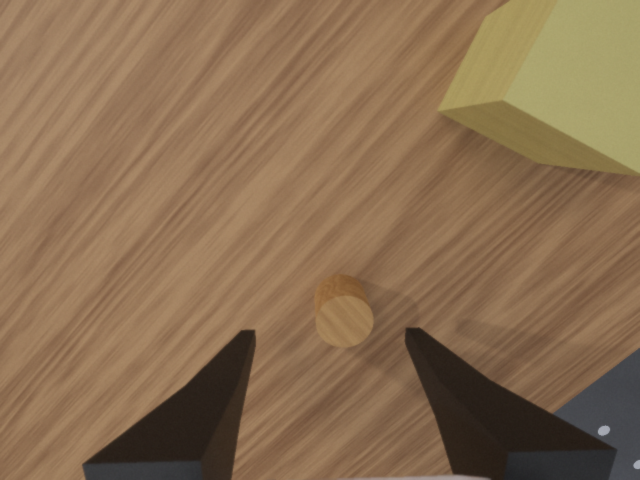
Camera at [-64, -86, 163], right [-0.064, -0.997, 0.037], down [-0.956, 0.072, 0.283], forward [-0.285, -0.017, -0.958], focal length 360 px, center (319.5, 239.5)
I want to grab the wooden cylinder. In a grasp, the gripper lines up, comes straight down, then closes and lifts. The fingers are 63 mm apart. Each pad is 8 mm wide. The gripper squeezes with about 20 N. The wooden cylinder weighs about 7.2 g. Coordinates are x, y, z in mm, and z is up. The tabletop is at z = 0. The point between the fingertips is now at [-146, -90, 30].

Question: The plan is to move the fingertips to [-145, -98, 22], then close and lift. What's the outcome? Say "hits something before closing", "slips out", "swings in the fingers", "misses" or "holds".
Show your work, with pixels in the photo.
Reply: Open fingertips: [275, 323] and [417, 321]
Their height above the table: 22 mm
Way in: clear.
The fingers overlap it by 3 mm from their tips.
Width at the pads: 24 mm
Once gripped, the pads press on it head-on.
Weight: about 7.2 g
Center of mass: [342, 309], 2 mm horizontally from the middle of where it's gripped
The pads can hold that.
Answer: holds
